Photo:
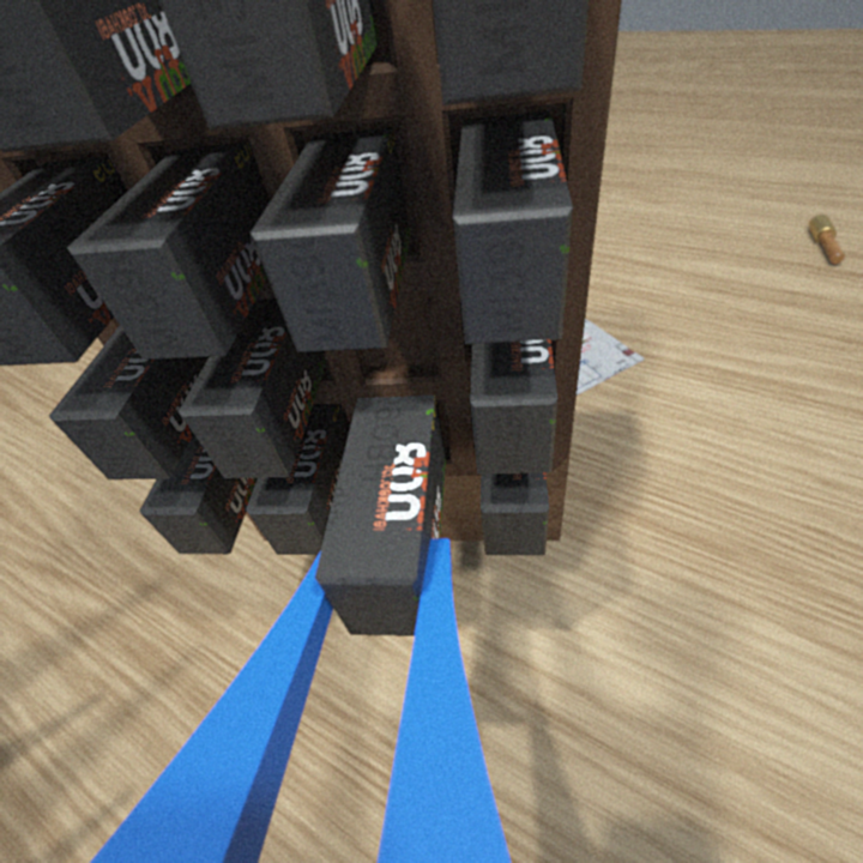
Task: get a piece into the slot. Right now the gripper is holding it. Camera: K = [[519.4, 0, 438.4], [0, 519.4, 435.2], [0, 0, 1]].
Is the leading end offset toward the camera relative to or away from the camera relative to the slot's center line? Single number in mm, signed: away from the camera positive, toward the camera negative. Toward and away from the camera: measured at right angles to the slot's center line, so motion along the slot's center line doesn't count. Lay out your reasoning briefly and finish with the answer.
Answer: Leading end at (404, 430), slot at (391, 341)
Gap along the axis ≈ 31.2 mm
Pushed straight in, it lands at (416, 351)
Its miss has a component of 5.2 px away from the camera
Scale that way ≈ 2.74 px/mm
Offset = 5.2 / 2.74 = 1.9 mm
Answer: +1.9

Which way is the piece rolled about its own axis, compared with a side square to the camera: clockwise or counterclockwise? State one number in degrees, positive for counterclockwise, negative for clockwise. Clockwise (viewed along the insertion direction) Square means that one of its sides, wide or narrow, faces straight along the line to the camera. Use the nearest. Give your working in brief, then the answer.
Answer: Across its leading end, its midline runs from (372, 431) to (437, 429)
Square to the camera, that would run from (371, 425) to (437, 435)
So it's rolled about 15° counterclockwise
Answer: +15

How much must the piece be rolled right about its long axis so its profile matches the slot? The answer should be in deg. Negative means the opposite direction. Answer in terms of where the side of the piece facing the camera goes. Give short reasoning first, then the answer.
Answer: Across its leading end, its midline runs from (372, 431) to (437, 429)
Matched to the slot, that would run from (372, 431) to (437, 429)
So it's rolled about 0°
Answer: 0

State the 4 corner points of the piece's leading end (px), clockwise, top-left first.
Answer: (362, 398), (431, 395), (442, 459), (381, 460)

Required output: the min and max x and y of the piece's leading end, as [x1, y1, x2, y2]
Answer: [362, 395, 442, 460]

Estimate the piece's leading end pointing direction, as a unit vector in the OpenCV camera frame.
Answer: [0.06, -0.74, 0.67]

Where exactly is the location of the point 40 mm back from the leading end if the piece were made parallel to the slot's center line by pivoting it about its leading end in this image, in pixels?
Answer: (382, 579)

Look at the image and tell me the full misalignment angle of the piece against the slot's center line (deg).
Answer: 0 degrees
